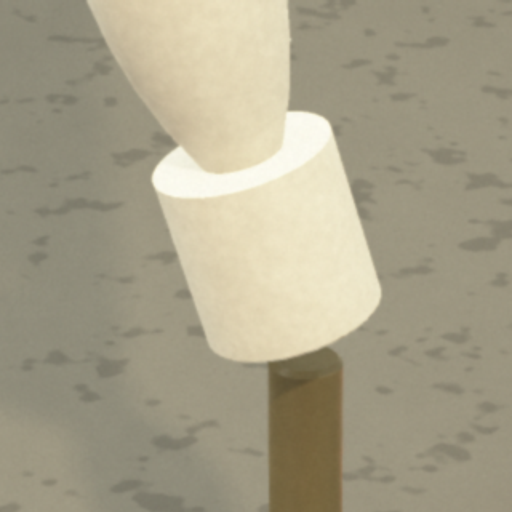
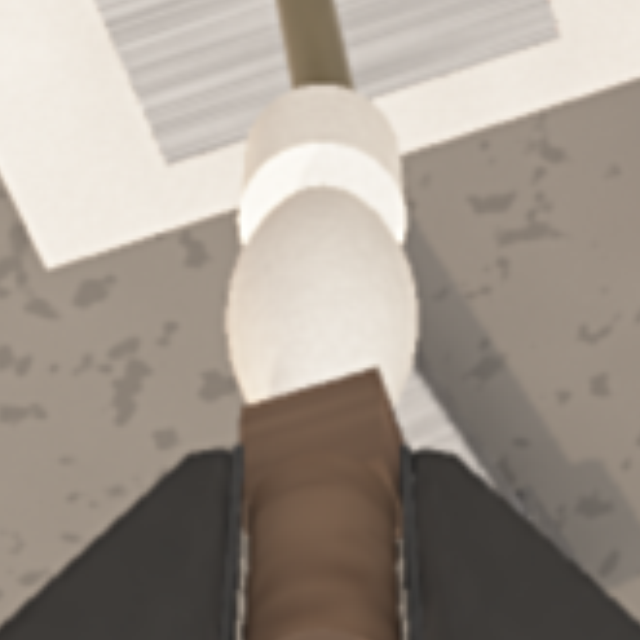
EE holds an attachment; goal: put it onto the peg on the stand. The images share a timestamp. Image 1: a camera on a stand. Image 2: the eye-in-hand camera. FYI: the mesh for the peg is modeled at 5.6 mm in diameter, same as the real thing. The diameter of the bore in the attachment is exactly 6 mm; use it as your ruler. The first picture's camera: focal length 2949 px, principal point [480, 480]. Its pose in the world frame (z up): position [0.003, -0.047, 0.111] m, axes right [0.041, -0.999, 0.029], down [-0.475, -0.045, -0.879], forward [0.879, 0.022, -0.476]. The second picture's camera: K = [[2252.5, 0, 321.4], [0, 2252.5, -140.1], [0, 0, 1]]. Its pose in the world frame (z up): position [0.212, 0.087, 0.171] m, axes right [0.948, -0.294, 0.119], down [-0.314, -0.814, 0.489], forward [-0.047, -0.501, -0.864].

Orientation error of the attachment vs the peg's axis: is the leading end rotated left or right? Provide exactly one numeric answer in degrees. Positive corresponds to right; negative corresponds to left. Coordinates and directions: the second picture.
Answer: 4.1

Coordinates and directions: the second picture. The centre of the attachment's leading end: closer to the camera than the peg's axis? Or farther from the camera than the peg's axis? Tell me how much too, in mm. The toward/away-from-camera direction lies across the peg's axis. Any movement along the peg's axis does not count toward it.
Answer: 0.5 mm closer

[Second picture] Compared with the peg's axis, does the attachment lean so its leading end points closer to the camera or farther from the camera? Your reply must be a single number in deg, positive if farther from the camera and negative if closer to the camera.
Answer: 15.8

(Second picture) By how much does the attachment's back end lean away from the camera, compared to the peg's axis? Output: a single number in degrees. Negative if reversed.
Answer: -15.8
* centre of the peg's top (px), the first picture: [305, 357]
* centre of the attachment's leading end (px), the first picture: [295, 318]
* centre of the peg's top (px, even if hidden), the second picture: [332, 132]
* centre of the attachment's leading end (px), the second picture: [322, 156]
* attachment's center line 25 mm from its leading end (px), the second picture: [322, 285]
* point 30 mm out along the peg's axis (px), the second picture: [381, 371]
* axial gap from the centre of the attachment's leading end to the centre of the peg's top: 3.6 mm
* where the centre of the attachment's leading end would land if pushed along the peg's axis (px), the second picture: [317, 131]
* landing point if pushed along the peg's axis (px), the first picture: [295, 363]
